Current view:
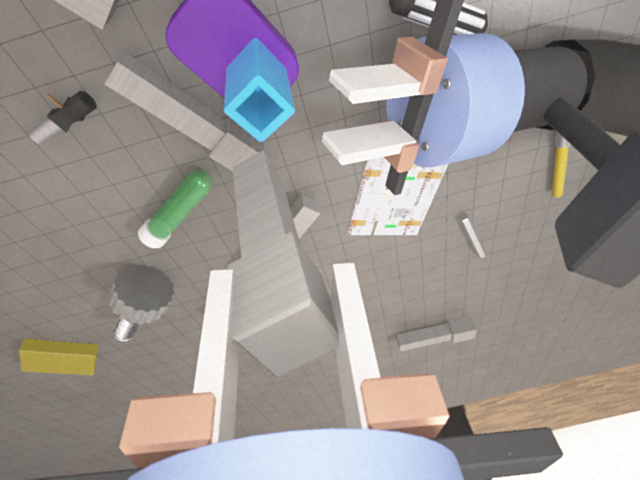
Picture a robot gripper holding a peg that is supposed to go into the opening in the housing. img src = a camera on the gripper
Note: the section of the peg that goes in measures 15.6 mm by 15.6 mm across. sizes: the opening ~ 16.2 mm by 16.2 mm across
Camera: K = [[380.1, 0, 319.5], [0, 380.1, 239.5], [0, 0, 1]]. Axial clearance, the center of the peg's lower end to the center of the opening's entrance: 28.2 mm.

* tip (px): (257, 172)
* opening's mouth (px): (259, 111)
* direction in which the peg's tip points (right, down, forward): [-0.22, -0.60, 0.77]
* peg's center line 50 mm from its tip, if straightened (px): (261, 254)
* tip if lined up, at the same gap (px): (262, 142)
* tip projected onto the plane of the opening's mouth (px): (255, 139)
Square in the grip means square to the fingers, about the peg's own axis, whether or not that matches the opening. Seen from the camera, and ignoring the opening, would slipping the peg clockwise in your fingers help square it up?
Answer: Yes
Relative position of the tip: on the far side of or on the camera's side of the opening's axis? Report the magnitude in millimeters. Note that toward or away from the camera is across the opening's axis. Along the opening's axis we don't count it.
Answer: far side, 15.0 mm
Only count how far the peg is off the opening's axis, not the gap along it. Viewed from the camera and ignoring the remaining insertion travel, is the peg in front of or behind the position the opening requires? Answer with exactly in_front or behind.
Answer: behind
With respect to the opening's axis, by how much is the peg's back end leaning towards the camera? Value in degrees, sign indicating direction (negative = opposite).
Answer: +8
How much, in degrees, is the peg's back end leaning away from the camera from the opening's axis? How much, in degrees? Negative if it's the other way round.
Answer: -8
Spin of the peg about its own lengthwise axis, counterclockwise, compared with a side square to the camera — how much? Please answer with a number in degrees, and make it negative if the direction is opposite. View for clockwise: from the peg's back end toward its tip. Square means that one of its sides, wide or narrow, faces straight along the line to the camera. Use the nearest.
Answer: +21
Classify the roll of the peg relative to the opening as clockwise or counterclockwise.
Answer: clockwise
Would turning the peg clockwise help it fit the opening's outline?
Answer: No.
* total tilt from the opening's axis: 9°
